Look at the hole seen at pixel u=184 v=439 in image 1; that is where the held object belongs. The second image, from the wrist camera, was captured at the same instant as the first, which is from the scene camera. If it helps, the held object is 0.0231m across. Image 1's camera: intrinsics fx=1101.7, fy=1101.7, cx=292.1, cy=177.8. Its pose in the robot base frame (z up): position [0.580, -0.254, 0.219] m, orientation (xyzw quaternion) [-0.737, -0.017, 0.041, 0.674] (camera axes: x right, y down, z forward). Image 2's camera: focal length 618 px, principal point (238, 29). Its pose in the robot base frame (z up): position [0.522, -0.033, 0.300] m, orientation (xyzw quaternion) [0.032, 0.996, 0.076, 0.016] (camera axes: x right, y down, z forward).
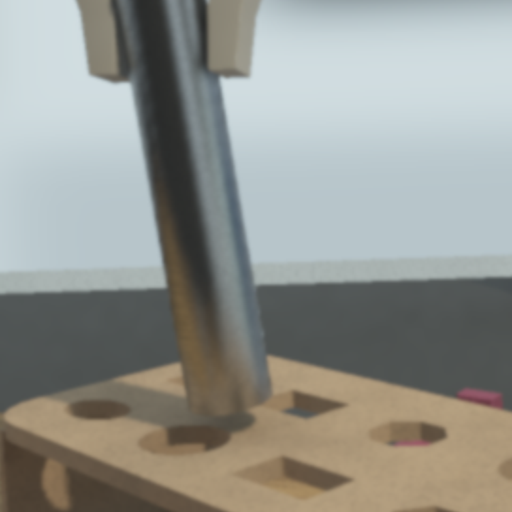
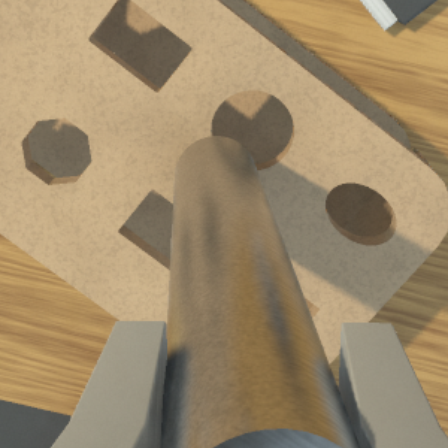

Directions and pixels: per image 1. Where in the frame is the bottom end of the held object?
(230, 399)
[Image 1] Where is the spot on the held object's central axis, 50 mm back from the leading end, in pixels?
(199, 218)
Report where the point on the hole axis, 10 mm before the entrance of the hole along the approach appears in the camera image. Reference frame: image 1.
(183, 402)
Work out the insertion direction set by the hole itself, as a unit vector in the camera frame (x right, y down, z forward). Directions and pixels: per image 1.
[0.04, 1.00, 0.09]
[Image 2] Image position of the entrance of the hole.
(252, 130)
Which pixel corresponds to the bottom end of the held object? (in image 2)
(215, 176)
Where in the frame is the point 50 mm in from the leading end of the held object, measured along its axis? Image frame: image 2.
(227, 255)
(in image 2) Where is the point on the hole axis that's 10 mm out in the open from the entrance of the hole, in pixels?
(252, 142)
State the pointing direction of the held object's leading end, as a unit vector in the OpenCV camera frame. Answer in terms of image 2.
[-0.09, -0.09, 0.99]
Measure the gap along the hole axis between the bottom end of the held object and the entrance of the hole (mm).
8 mm
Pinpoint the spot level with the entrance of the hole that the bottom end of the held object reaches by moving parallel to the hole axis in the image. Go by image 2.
(217, 166)
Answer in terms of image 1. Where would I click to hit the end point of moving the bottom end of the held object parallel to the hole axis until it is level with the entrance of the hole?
(231, 426)
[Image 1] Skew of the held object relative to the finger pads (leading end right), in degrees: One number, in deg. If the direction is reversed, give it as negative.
6
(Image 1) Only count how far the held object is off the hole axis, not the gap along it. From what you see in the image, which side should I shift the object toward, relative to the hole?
The left
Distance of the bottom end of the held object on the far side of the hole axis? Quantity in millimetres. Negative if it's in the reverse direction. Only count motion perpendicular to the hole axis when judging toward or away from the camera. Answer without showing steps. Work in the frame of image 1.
8
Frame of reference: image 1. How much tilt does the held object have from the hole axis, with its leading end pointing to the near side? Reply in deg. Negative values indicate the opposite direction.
-2
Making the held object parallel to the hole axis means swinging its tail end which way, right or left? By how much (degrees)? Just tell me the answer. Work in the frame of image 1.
Right, 7°
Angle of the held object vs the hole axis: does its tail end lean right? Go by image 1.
No
